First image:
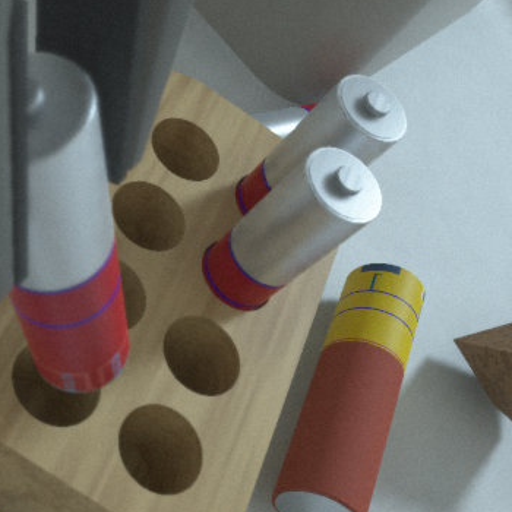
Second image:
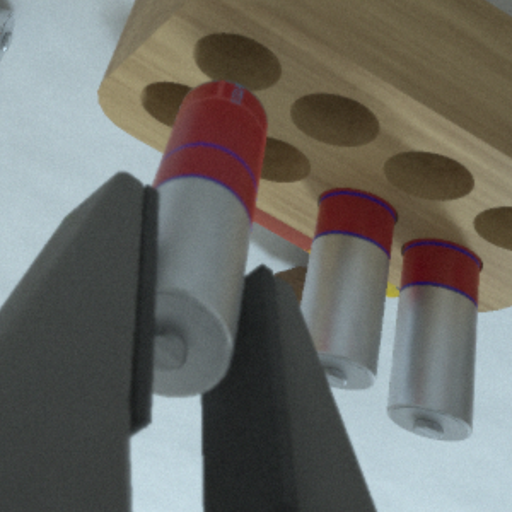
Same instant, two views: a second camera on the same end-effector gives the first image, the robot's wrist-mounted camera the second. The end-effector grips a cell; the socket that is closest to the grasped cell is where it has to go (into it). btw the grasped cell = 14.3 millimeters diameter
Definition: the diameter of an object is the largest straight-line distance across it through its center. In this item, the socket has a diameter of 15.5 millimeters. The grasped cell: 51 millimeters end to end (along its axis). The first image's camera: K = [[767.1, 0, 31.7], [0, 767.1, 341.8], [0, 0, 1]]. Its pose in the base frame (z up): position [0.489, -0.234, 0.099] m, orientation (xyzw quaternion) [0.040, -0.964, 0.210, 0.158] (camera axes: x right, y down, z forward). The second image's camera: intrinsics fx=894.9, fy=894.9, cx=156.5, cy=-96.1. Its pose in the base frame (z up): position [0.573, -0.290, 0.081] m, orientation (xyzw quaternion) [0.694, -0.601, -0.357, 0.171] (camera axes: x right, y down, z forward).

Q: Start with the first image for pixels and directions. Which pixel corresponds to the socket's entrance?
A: (57, 381)

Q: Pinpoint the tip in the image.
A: (81, 349)

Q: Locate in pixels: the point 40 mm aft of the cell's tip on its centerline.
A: (36, 175)

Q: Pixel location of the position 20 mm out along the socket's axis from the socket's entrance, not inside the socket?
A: (107, 331)

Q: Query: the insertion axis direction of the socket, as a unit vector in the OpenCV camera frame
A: [-0.32, 0.39, 0.86]

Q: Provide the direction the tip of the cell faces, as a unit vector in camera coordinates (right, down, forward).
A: [0.17, 0.46, 0.87]

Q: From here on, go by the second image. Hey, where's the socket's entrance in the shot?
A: (236, 62)

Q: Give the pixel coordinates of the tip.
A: (223, 119)

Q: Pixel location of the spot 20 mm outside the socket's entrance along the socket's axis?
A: (206, 165)

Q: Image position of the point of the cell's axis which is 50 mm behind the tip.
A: (165, 345)

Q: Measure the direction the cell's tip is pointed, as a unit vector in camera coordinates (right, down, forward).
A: [0.19, -0.25, 0.95]

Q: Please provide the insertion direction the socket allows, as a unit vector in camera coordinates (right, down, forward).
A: [0.29, -0.67, 0.69]

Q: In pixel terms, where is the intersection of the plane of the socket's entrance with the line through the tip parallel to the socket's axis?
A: (239, 61)

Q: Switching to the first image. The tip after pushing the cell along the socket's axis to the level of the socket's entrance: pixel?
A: (53, 377)

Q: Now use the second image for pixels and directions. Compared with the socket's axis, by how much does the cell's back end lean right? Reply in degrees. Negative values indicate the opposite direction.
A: 1

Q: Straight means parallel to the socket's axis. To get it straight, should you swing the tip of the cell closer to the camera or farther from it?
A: closer

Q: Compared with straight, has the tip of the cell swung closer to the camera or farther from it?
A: farther
